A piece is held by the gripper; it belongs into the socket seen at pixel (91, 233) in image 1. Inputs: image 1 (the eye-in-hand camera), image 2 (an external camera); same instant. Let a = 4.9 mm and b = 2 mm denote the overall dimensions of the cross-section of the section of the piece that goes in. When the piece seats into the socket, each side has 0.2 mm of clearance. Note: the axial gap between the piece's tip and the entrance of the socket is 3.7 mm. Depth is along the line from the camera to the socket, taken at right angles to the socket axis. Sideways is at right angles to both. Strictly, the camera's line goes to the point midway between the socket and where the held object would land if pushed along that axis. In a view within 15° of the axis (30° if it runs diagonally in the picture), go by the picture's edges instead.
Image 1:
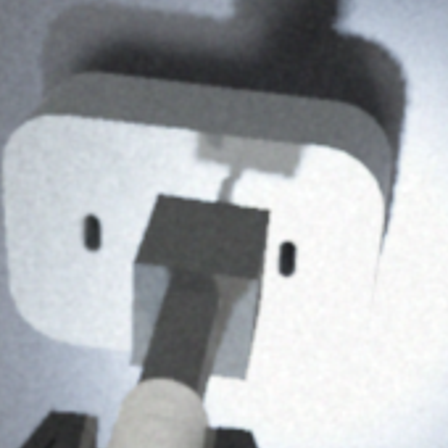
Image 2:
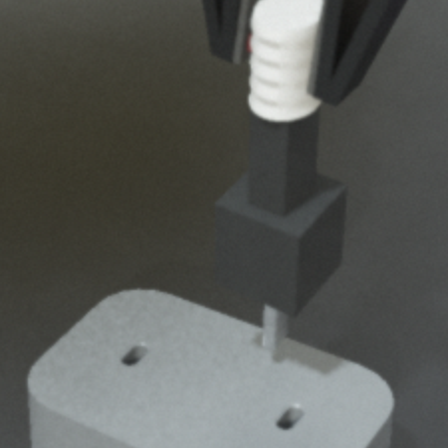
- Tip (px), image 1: (227, 193)
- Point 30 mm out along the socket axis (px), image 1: (15, 353)
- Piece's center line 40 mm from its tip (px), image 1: (170, 402)
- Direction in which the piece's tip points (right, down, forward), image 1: [0.10, -0.63, 0.77]
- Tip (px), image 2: (275, 340)
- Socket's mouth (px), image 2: (134, 354)
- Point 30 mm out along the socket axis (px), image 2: (131, 182)
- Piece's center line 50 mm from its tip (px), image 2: (288, 52)
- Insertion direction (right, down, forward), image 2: [0.06, 0.87, 0.49]
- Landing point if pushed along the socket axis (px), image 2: (274, 360)
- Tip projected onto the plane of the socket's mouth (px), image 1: (232, 181)
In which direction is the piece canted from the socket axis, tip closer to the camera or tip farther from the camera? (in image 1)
Closer
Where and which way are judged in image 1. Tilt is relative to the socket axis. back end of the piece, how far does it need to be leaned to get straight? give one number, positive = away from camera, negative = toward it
-4°
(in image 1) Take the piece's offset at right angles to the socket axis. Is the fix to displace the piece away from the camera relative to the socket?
Yes
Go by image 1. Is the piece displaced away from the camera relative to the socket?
No
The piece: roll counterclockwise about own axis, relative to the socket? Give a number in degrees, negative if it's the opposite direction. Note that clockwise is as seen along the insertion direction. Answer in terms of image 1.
-2
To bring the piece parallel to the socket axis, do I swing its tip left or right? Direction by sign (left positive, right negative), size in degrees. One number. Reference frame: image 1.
-5
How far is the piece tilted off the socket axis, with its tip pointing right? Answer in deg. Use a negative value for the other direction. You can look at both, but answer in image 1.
-5
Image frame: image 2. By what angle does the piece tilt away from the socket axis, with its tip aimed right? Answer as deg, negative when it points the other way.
0
